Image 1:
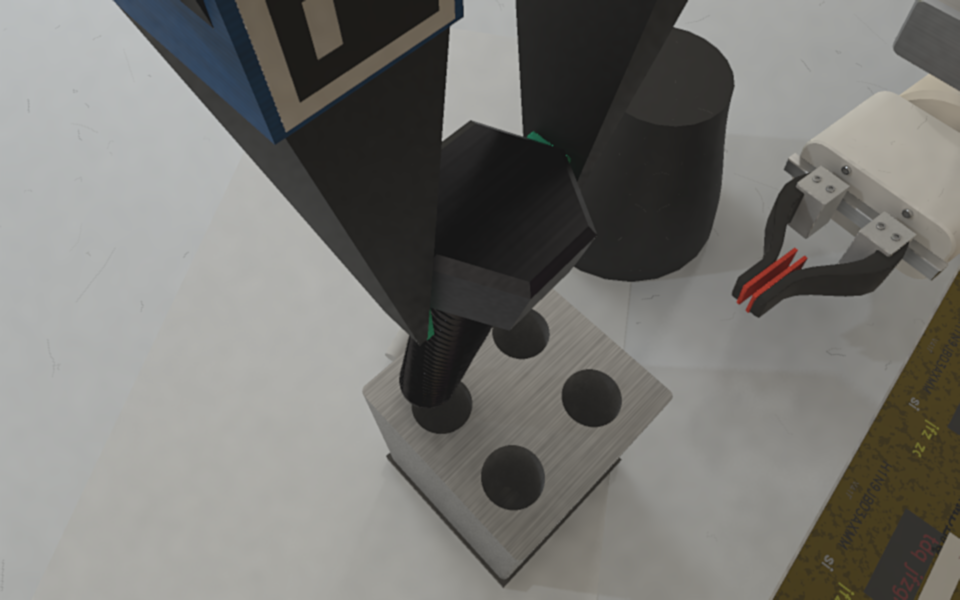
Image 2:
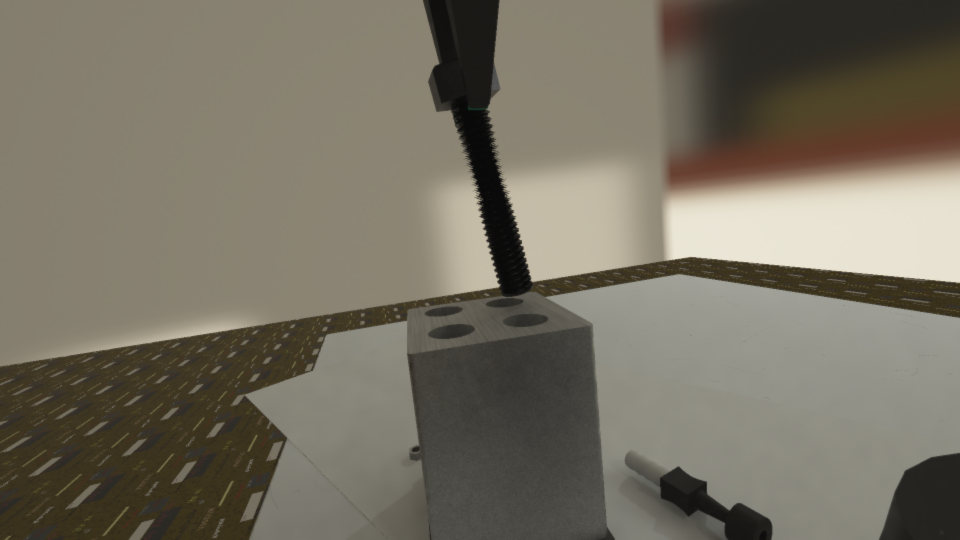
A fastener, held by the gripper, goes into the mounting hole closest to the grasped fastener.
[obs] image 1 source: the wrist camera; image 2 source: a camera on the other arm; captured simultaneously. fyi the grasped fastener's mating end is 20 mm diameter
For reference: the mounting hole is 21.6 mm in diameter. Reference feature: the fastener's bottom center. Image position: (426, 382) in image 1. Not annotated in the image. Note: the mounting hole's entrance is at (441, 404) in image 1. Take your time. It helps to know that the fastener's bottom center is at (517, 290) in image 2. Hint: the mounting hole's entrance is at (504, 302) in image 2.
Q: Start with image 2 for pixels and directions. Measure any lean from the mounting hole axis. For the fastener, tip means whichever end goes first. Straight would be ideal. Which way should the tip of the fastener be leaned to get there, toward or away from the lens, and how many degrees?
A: Toward the lens, 6°
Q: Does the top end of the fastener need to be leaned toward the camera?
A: No
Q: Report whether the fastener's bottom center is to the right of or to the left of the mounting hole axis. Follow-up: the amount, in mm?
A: 7.8 mm right
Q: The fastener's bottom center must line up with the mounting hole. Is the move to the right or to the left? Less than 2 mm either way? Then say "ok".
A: Left
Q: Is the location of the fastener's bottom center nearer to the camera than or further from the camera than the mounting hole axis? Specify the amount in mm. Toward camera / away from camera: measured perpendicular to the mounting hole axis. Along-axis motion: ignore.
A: 1.4 mm further
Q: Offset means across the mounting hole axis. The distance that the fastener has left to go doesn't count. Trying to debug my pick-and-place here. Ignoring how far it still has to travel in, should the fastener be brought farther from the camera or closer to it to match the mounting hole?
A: Closer
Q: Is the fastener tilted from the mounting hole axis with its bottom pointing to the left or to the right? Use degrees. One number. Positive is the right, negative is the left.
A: 9
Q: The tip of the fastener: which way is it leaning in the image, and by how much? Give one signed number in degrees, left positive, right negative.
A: -9°
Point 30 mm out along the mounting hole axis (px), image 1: (438, 374)
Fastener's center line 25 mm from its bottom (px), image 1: (435, 361)
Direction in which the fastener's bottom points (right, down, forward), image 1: [-0.18, 0.37, 0.91]
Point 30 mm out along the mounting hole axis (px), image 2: (499, 250)
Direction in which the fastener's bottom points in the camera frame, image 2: [0.27, 0.94, 0.20]
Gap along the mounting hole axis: 5.9 mm
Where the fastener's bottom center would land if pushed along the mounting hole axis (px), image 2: (518, 300)
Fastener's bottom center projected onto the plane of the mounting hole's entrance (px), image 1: (427, 387)
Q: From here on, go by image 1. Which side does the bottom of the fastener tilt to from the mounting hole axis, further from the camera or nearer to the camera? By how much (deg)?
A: 6° further
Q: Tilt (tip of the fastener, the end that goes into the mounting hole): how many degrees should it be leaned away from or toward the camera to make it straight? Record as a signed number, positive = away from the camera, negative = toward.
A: -6°
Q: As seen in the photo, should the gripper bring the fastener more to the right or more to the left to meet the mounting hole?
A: It should bring it more to the right.
